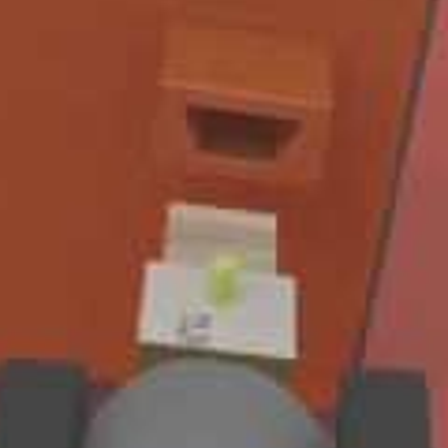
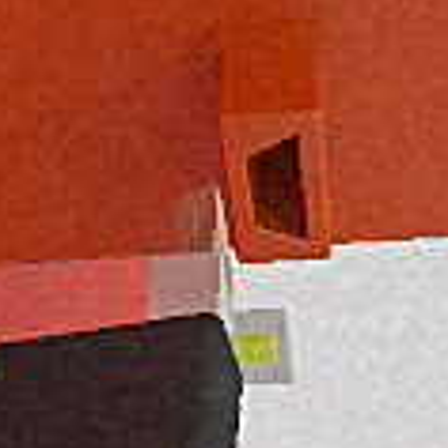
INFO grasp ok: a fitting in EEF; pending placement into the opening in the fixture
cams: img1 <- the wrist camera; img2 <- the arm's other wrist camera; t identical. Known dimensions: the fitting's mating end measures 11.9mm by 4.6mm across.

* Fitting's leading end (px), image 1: [220, 225]
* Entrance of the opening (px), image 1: [239, 137]
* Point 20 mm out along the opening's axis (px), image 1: [232, 222]
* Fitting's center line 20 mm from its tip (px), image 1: [216, 320]
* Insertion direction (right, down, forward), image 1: [0.01, -0.53, 0.85]
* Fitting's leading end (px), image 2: [205, 226]
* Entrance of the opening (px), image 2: [276, 192]
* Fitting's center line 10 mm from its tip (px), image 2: [201, 284]
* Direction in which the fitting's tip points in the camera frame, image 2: [-0.07, -0.74, 0.67]
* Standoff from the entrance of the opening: 0.0072 m
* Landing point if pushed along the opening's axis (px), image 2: [207, 190]
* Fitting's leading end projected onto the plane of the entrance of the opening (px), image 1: [223, 195]
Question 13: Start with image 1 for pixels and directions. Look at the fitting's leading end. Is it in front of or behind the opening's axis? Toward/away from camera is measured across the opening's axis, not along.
Behind
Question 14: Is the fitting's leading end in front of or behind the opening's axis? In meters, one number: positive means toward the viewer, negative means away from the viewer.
-0.0076
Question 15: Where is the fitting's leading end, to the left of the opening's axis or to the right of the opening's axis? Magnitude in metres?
0.0013 m left
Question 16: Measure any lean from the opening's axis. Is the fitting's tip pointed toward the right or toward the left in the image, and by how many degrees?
Toward the left, 2°
